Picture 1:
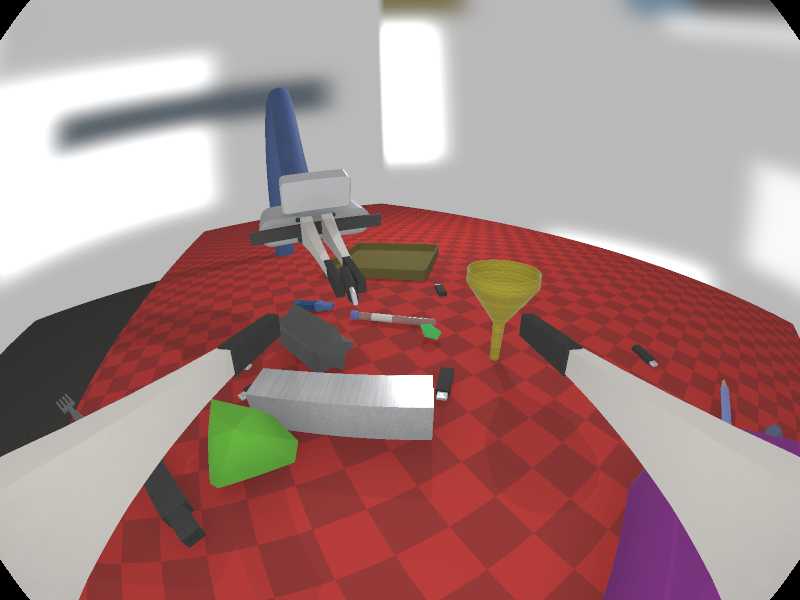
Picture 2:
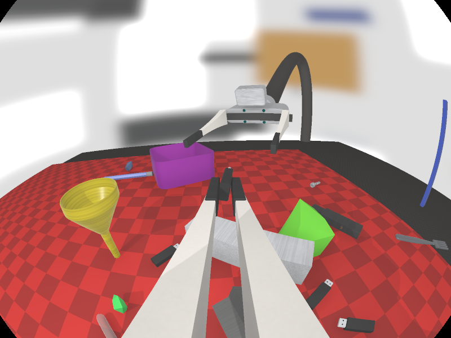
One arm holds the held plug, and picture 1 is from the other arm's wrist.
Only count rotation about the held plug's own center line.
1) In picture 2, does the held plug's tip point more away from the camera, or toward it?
Away
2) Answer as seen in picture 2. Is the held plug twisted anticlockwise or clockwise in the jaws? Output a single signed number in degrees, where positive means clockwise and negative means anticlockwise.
6
